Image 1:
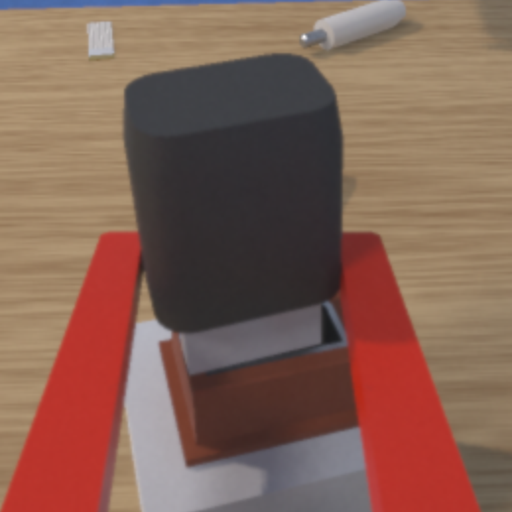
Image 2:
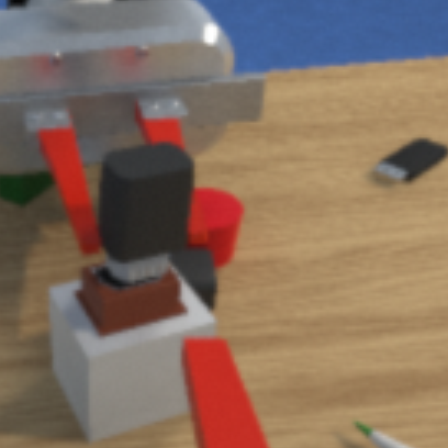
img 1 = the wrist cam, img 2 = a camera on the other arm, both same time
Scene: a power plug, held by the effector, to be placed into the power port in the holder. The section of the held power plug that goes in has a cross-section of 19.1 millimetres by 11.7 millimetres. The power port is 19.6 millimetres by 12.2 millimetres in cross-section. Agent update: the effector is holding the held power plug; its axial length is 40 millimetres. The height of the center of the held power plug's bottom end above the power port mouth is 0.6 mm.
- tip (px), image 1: (245, 331)
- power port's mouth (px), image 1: (266, 325)
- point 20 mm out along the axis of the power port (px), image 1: (267, 219)
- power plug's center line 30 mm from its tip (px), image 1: (232, 158)
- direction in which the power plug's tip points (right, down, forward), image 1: [0.06, 0.85, 0.52]
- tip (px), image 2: (139, 267)
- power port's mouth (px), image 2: (130, 273)
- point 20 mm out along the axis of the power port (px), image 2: (131, 220)
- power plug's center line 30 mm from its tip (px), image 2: (146, 187)
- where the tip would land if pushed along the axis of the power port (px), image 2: (139, 268)
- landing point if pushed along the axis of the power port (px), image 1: (245, 334)
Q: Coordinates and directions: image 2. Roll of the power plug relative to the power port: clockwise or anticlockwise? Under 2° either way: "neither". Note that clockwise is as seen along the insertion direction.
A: neither
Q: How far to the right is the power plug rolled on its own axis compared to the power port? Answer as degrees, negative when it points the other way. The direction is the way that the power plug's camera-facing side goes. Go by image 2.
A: 0
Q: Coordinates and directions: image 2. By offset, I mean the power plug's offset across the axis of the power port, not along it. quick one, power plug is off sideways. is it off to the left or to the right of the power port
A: to the right
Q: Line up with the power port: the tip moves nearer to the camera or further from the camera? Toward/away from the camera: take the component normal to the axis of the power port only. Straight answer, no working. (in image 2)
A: nearer
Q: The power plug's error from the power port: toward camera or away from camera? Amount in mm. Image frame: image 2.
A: Away from camera, 2.3 mm.
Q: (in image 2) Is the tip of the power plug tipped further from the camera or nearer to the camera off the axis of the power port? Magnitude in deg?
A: further, 1°
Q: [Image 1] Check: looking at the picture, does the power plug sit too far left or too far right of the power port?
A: Too far left
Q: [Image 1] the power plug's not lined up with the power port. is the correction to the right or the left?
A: to the right
